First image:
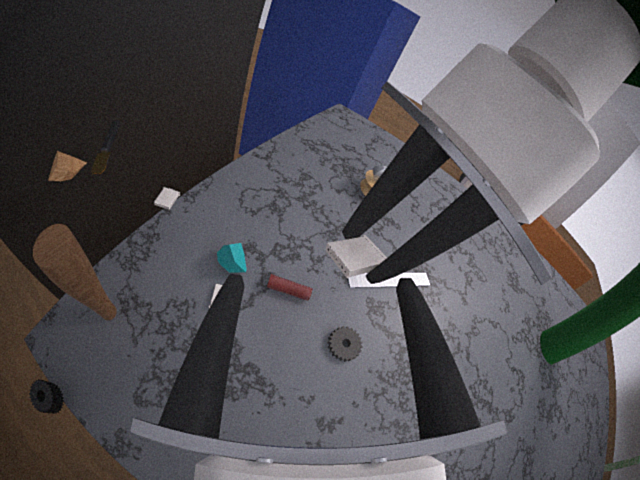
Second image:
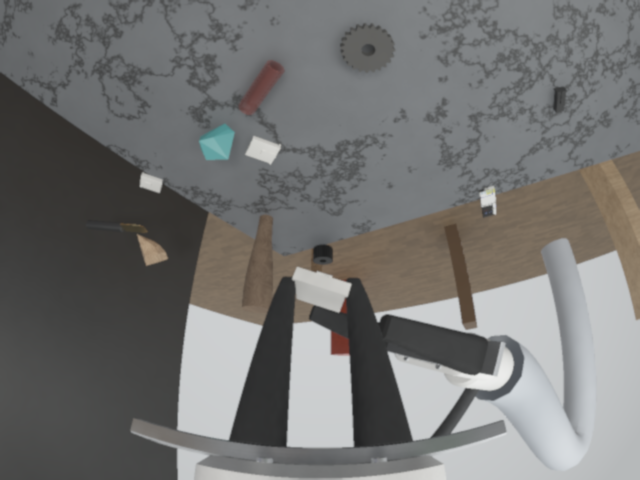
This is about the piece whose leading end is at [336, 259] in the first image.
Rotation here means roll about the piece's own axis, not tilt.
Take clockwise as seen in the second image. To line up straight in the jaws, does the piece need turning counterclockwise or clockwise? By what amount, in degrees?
18° counterclockwise
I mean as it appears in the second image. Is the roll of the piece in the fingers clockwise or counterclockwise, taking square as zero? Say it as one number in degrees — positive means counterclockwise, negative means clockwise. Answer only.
-18
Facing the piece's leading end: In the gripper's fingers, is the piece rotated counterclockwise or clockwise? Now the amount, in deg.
18° counterclockwise
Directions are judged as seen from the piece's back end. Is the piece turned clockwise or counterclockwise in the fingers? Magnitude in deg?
18° clockwise
